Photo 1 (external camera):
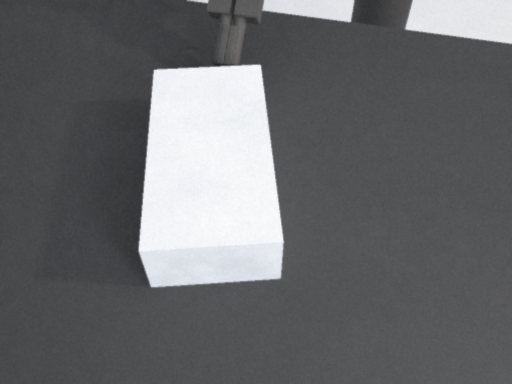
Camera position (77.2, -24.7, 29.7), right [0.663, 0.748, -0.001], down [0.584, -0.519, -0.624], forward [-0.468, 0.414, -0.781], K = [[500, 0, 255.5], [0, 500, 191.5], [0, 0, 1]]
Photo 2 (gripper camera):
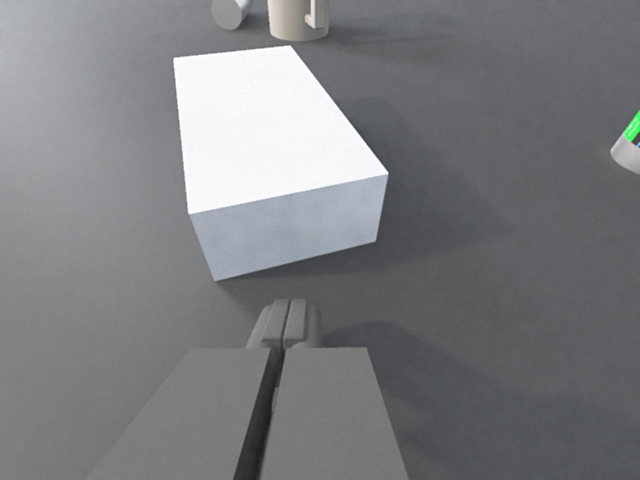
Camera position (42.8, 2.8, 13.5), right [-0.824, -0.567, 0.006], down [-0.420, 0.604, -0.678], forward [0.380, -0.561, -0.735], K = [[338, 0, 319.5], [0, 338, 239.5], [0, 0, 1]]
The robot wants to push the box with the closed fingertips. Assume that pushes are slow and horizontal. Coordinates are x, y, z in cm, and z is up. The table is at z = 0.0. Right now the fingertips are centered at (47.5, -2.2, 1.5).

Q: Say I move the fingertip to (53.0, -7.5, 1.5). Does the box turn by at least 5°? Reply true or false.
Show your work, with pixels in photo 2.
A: The push goes from (291, 318) to (271, 196).
In photo 2, it goes mostly up.
The center of mass is at (260, 137). Projected to the push's height, it's at (262, 147).
The push's line passes through the center of mass.
Pushing up, through the center of mass, slides it with almost no turn.
Answer: false

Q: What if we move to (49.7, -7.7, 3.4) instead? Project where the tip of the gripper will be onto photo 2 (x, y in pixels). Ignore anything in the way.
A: (324, 187)

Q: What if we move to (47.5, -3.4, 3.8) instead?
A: (308, 263)

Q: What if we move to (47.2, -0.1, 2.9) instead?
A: (257, 348)
